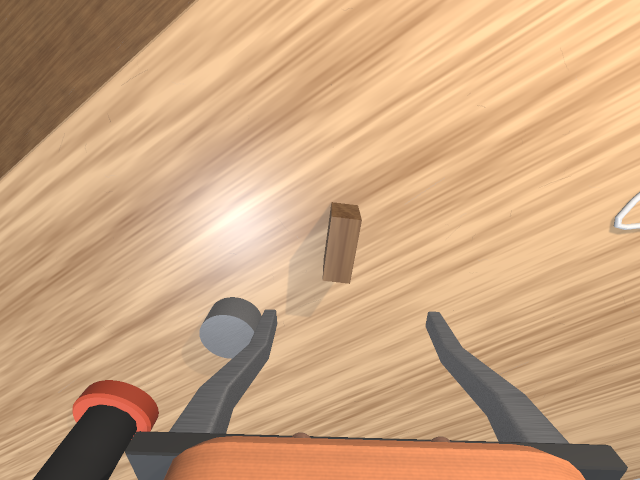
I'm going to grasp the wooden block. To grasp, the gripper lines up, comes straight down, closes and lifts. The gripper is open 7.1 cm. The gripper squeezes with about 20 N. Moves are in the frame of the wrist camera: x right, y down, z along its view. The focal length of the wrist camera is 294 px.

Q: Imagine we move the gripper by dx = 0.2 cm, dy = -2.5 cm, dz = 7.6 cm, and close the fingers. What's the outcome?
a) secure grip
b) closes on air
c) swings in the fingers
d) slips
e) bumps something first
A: b

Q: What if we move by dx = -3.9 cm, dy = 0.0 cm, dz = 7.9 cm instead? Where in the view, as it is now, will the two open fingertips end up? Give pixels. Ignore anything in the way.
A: (240, 289) and (335, 290)

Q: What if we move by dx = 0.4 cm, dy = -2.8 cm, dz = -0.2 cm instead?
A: (284, 260) and (436, 261)
